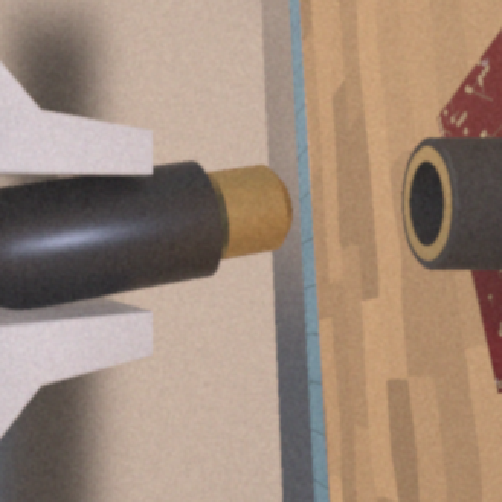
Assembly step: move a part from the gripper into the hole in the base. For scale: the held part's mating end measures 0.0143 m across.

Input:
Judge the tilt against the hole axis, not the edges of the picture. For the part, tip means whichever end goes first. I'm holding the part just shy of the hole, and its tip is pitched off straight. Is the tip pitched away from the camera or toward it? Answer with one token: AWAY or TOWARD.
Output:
AWAY
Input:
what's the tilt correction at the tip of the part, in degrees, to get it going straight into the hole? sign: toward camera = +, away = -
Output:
+14.7°
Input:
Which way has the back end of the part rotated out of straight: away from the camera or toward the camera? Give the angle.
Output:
Toward the camera, 14.7°
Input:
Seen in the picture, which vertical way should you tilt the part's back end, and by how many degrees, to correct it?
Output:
Up, 8.4°
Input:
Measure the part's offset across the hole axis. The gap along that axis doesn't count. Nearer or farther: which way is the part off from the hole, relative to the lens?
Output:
Nearer
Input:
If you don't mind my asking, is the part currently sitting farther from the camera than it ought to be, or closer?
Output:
closer
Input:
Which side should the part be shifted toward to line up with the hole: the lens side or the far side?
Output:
the far side
